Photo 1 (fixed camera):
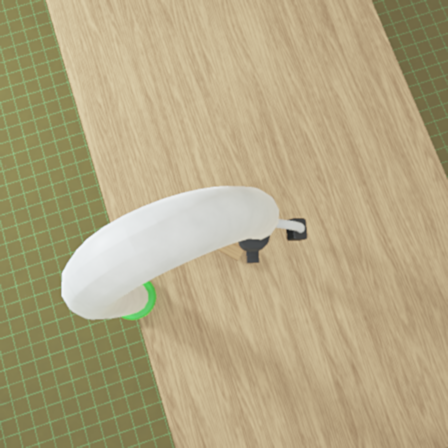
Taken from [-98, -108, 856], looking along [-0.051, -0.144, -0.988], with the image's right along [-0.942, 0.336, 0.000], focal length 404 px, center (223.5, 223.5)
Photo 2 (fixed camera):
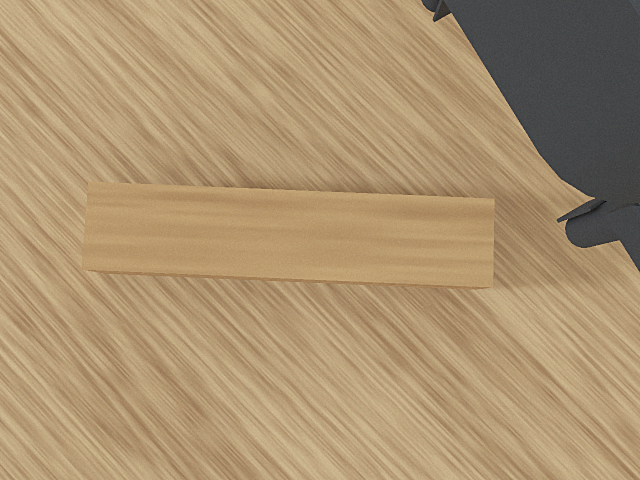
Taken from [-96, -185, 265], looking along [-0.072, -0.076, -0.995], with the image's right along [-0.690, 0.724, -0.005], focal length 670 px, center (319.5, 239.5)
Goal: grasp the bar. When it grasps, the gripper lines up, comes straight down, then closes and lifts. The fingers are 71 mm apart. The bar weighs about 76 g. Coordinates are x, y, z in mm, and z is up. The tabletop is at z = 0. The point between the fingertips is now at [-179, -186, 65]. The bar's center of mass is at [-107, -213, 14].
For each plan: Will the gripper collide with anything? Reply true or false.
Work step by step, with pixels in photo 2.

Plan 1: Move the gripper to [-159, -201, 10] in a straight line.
Path of the gripper's tip: [509, 110] to [406, 163]
Height above the table: 65 mm to 10 mm
After 43 mm, a finger hits the bar at [482, 236].
Answer: true
